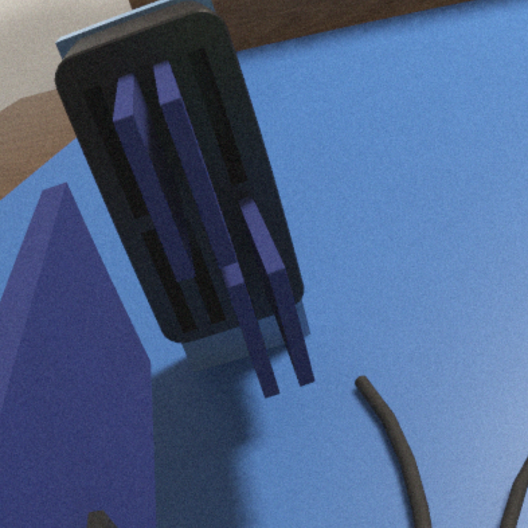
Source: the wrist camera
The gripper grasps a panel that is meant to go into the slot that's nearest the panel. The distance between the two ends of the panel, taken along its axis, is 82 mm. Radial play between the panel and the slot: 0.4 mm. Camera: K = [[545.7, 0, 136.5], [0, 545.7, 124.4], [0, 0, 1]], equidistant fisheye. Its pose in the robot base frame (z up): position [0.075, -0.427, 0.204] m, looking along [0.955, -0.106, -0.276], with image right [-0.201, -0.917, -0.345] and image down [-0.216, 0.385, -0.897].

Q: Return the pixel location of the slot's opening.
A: (117, 154)

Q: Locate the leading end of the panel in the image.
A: (100, 284)

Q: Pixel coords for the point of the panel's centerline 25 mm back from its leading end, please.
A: (93, 359)

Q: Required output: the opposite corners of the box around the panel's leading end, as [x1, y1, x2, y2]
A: [42, 181, 150, 366]

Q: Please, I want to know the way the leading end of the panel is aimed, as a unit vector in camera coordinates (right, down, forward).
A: [0.00, -0.29, 0.96]

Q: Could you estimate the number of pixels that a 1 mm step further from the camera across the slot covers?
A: 2.7

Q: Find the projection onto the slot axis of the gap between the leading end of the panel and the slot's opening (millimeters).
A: 78

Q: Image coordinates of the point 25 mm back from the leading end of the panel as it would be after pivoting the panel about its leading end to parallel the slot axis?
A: (93, 359)

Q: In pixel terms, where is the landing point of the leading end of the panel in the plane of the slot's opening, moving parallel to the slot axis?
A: (113, 159)

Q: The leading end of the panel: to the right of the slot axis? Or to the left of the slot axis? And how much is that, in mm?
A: 1 mm left

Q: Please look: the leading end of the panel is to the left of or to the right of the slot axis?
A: Left

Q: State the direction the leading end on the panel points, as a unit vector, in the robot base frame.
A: [0.98, -0.21, 0.00]

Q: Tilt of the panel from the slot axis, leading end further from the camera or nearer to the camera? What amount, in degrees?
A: 0°

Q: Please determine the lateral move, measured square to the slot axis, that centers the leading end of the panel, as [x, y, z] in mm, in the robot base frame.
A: [-0.4, -2.0, 1.0]

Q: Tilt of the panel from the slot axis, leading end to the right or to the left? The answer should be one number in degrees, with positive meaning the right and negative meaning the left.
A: 0

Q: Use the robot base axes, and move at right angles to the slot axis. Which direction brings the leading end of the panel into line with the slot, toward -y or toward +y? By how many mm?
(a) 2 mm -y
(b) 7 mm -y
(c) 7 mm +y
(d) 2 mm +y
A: a

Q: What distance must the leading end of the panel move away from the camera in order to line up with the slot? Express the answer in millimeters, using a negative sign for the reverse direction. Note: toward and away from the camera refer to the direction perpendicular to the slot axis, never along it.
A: -2

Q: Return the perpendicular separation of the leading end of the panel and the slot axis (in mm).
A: 2
